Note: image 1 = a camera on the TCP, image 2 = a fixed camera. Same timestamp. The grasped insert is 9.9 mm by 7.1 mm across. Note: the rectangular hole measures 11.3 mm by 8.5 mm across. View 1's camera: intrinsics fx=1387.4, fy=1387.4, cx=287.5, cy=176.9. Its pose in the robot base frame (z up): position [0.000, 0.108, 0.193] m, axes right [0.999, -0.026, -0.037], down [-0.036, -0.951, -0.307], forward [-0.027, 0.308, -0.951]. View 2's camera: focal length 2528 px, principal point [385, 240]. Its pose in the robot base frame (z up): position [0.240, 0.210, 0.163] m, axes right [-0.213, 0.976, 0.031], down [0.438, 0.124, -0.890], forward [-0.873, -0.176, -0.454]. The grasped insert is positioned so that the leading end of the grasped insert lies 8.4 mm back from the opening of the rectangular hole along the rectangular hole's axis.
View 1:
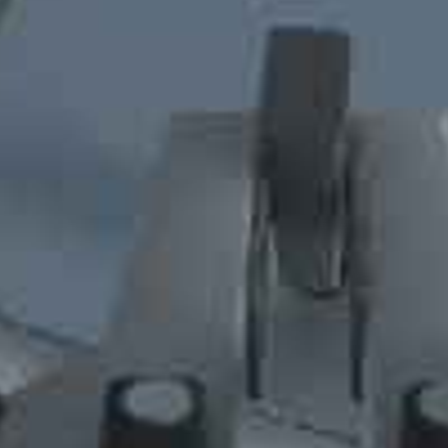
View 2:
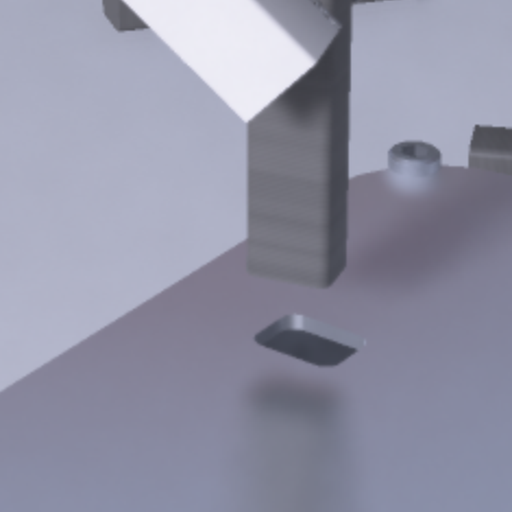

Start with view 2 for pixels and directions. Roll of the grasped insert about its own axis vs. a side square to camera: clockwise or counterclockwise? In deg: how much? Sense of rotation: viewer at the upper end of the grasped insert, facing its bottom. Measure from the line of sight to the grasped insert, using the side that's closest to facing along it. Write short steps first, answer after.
Across its bottom, its midline runs from [255, 260] to [338, 276]
Square to the camera, that would run from [251, 267] to [341, 268]
So it's rolled about 21° clockwise
Answer: 21 degrees clockwise
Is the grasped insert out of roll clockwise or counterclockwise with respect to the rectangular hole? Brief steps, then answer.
Across its bottom, its midline runs from [255, 260] to [338, 276]
Matched to the rectangular hole, that would run from [260, 255] to [333, 280]
So it's rolled about 14° counterclockwise
Answer: Counterclockwise
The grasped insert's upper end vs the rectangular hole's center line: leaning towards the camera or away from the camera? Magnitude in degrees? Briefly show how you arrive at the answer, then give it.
If it were straight, the grasped insert would be seen about 62° from end-on
It's seen about 62° from end-on
Its upper end leans 62 - 62 = 0°
Answer: 0 degrees
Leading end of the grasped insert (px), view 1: [312, 249]
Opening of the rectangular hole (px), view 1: [320, 251]
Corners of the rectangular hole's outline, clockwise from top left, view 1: [303, 200], [366, 221], [337, 304], [273, 282]
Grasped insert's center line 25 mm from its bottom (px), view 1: [309, 187]
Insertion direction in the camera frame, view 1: [0.04, 0.31, 0.95]
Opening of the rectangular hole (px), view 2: [310, 340]
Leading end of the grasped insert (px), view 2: [296, 268]
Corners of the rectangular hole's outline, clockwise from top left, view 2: [246, 340], [290, 311], [373, 339], [330, 370]
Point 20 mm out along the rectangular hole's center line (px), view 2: [313, 178]
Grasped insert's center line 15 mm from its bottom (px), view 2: [298, 145]
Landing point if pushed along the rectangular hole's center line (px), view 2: [295, 334]
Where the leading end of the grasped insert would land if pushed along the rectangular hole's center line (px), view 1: [314, 266]
